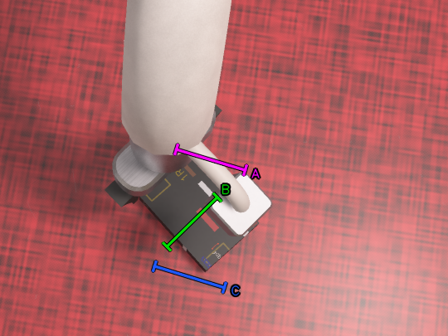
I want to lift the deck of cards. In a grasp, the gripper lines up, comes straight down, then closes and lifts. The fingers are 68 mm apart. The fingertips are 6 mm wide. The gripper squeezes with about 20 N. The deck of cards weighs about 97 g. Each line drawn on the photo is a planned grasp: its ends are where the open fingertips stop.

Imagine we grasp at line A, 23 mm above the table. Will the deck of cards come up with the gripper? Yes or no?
No
